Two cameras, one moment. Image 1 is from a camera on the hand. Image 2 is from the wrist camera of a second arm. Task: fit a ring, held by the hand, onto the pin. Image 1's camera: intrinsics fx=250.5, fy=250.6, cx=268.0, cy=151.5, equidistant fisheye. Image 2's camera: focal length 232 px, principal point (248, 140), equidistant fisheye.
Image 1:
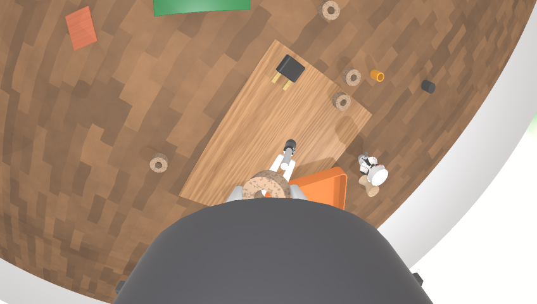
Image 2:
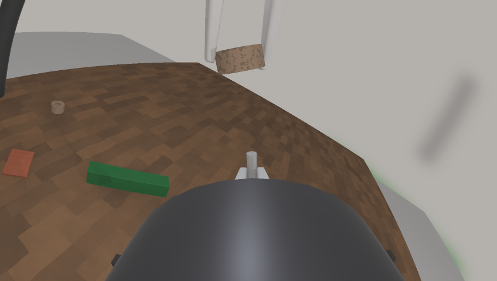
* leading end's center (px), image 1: (269, 190)
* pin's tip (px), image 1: (284, 166)
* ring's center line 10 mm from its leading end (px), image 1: (265, 196)
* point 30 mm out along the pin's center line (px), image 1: (280, 180)
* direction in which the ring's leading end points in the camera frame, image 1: [0.30, -0.23, 0.92]
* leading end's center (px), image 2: (241, 69)
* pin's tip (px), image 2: (251, 153)
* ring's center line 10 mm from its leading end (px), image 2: (238, 54)
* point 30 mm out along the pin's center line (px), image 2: (250, 110)
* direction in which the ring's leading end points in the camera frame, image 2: [0.18, 0.92, 0.36]
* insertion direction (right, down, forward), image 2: [0.02, 0.93, 0.36]
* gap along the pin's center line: 56.0 mm
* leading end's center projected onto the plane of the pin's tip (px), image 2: (244, 152)
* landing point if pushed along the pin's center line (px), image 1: (279, 162)

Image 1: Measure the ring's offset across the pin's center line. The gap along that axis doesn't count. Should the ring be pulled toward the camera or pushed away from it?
pushed

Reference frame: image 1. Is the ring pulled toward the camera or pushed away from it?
pulled

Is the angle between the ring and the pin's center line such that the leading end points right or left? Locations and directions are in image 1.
right

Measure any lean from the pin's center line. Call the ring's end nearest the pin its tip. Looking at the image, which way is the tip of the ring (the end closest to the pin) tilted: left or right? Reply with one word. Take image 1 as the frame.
right
